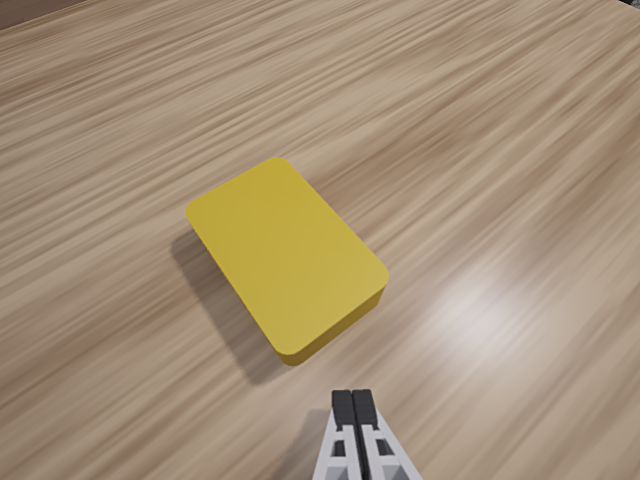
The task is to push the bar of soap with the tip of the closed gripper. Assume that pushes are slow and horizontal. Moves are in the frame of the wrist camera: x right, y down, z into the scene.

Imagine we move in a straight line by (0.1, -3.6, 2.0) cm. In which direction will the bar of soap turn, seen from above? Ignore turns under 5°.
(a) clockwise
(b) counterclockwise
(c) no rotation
b

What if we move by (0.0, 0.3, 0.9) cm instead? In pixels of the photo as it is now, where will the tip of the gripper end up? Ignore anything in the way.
(349, 402)

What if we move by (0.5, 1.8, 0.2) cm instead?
(363, 453)
